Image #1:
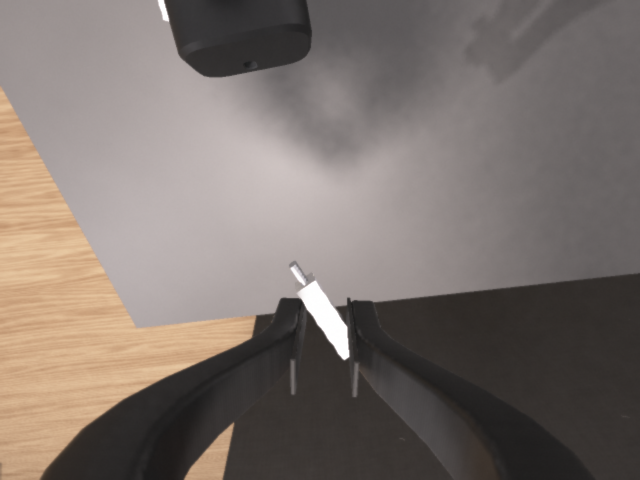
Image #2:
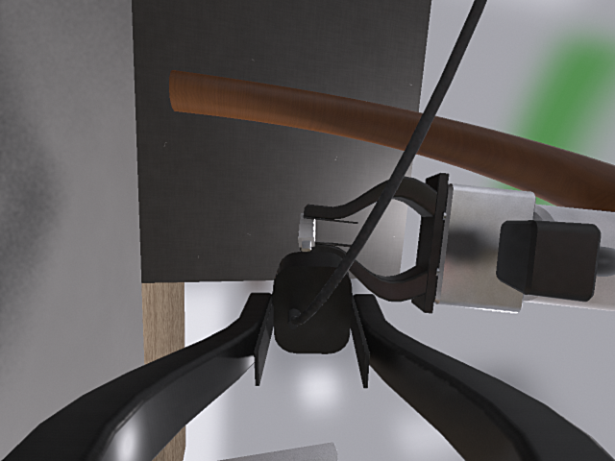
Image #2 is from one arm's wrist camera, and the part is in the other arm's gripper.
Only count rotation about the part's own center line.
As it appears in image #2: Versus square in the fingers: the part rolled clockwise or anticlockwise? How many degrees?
11° anticlockwise
